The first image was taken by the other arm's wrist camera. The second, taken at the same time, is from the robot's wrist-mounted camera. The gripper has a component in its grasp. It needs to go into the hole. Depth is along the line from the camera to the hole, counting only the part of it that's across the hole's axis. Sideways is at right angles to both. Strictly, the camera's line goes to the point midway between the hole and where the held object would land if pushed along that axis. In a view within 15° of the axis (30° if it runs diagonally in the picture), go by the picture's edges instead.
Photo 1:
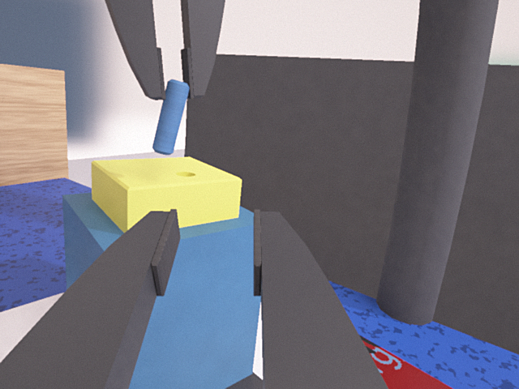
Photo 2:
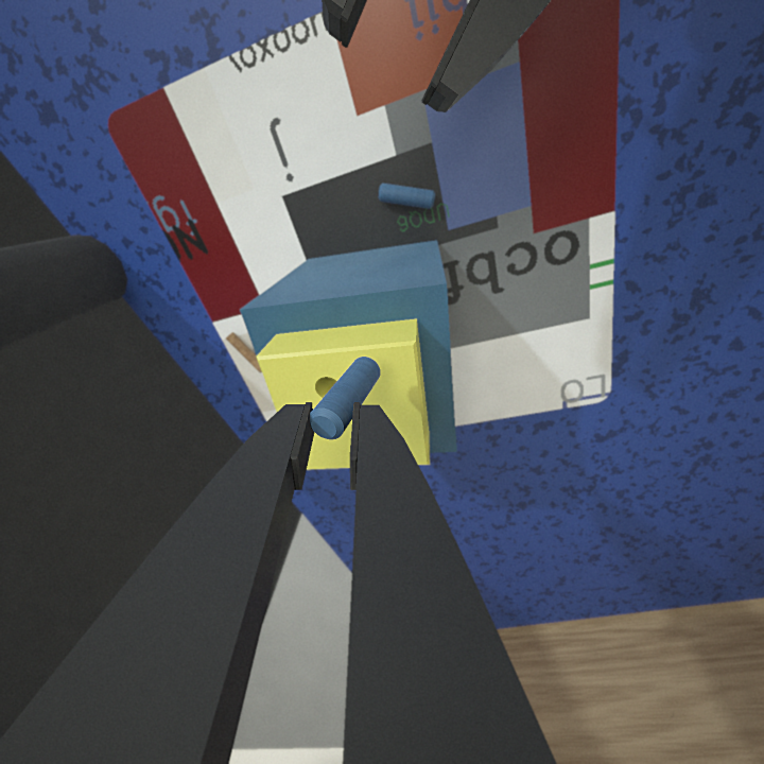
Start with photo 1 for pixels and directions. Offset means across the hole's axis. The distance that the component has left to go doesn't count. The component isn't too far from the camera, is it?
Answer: No, it isn't.

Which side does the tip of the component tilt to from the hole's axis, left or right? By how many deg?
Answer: left, 11.4°

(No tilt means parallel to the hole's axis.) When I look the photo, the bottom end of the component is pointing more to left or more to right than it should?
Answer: left

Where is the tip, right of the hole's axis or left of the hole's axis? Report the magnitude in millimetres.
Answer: left, 12.9 mm

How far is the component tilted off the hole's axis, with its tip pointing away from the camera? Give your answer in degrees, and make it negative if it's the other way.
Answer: -3.1

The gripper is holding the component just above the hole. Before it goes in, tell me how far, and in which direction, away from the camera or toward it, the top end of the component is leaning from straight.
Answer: 3.1 degrees, away from the camera
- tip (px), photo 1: (161, 153)
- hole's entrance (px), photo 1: (185, 174)
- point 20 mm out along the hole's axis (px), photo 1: (187, 140)
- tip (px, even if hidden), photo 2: (367, 368)
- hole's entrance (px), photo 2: (328, 388)
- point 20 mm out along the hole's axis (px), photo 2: (315, 416)
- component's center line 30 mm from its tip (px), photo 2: (332, 415)
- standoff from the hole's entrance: 16.3 mm
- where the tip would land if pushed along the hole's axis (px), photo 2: (373, 348)
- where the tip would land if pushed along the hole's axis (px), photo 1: (160, 184)

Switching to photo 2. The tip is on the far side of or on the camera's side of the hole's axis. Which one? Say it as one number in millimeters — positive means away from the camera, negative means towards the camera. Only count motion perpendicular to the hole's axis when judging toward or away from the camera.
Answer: -25.3

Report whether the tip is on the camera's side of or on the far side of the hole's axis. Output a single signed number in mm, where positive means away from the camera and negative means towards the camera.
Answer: -25.3
